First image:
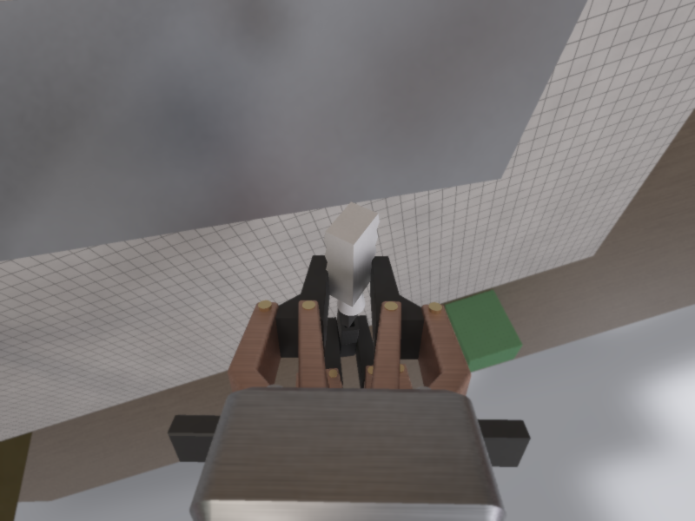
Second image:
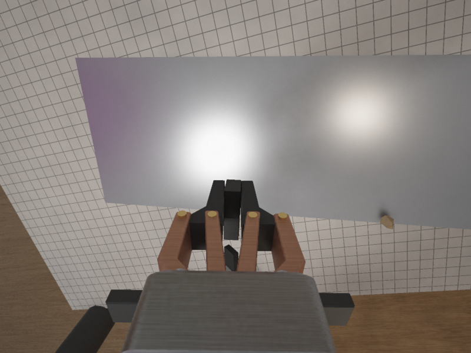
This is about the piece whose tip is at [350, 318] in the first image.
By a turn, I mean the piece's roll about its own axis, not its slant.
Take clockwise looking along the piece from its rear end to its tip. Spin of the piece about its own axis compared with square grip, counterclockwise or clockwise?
clockwise

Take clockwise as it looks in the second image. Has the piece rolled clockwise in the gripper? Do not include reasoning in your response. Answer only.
no

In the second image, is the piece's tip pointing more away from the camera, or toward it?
toward
